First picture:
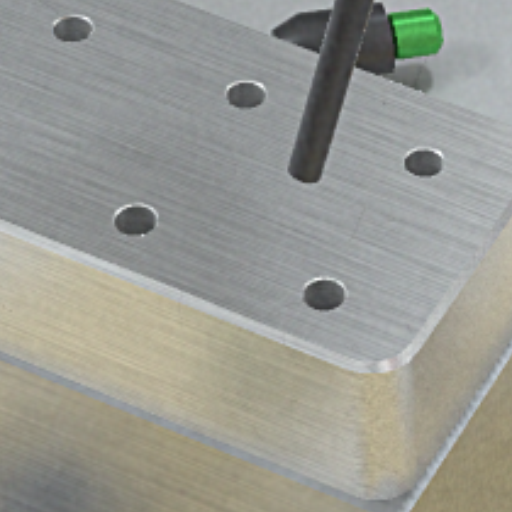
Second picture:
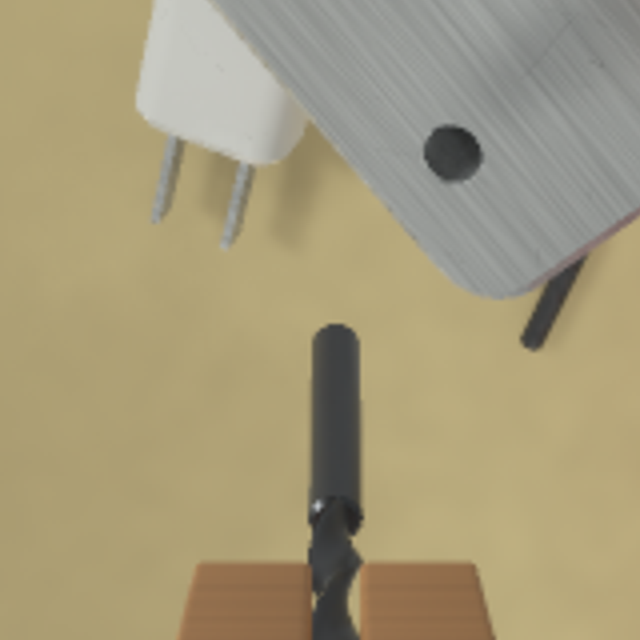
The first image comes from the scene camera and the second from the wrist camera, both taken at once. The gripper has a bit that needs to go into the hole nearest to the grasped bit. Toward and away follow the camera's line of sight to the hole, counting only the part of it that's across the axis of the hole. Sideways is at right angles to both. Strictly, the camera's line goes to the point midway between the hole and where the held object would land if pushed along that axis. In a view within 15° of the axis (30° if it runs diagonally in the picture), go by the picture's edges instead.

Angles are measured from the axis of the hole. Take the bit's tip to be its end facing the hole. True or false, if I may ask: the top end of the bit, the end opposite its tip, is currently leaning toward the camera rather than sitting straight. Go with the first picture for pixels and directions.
False
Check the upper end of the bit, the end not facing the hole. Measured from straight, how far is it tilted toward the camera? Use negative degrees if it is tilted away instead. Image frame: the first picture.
-5.6°
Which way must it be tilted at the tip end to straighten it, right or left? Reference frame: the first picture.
right
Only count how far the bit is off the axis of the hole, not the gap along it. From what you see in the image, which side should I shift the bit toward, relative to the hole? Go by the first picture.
The right
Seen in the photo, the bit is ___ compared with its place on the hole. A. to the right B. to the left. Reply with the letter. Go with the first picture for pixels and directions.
B
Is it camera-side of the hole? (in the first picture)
Yes.
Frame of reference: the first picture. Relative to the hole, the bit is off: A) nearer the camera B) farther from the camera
A
